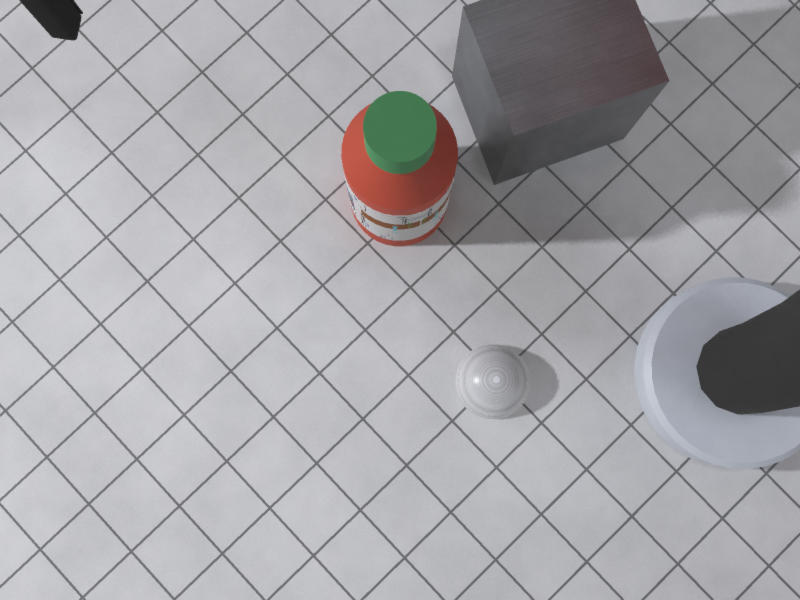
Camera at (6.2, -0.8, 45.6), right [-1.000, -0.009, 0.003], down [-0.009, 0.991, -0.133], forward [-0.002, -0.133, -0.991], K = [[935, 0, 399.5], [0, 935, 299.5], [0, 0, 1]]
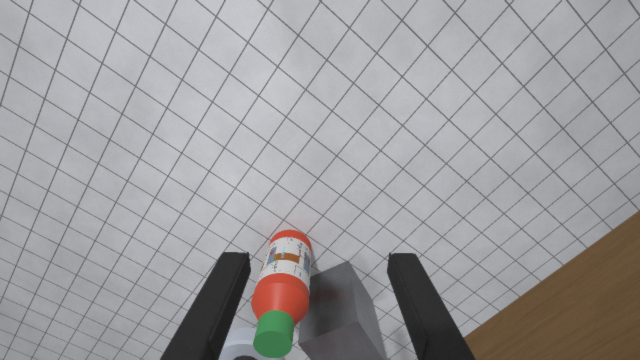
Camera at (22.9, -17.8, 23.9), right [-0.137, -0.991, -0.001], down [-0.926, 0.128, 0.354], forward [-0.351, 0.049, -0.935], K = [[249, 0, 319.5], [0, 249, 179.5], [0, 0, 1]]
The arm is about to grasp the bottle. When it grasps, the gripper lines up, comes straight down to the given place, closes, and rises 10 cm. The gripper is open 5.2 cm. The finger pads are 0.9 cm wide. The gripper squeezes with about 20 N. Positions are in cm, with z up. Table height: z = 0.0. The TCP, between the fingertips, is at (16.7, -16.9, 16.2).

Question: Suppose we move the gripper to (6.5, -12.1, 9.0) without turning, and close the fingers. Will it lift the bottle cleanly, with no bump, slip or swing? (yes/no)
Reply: yes

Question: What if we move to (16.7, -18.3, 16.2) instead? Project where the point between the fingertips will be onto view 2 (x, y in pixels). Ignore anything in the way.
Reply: (354, 257)

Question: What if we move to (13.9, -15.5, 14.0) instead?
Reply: (298, 280)

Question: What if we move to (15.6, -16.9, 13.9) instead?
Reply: (323, 250)

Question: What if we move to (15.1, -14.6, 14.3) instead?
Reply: (275, 268)

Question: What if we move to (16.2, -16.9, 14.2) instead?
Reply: (320, 242)

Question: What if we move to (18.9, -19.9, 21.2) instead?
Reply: (488, 342)
